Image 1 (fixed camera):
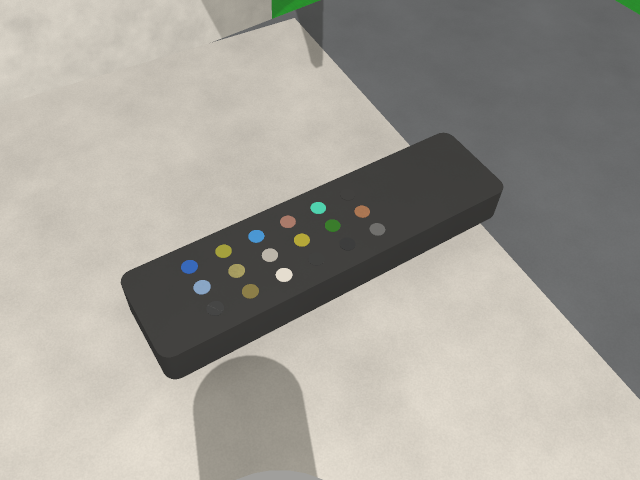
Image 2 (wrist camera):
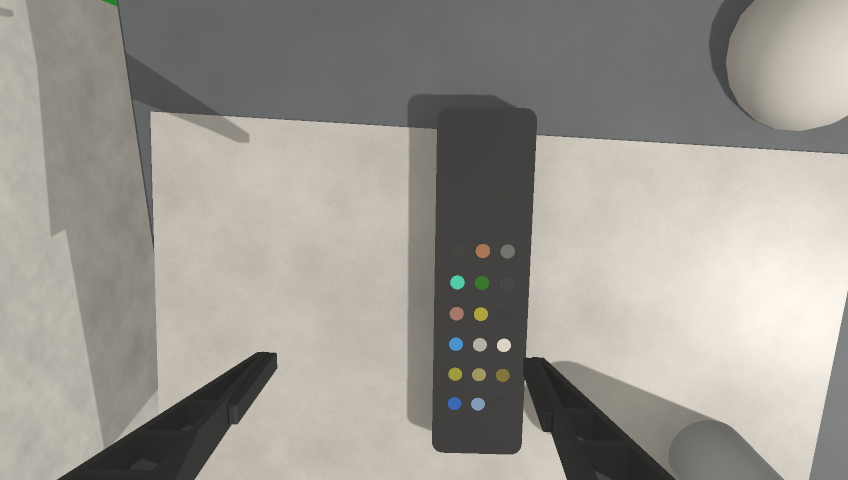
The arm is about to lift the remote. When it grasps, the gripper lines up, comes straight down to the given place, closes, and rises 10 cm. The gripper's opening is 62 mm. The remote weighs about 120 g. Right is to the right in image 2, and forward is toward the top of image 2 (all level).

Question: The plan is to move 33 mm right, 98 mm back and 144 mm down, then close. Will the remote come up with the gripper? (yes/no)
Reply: yes

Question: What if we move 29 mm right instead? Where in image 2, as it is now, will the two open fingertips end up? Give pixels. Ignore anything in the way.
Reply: (391, 361) and (639, 366)

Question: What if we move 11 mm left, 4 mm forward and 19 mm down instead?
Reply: (257, 319) and (474, 323)

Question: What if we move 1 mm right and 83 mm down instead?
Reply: (340, 278) and (496, 281)

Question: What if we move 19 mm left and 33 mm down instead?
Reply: (246, 318) and (445, 321)

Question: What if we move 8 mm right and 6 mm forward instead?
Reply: (309, 338) and (557, 343)

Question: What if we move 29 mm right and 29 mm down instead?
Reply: (401, 323) and (607, 327)
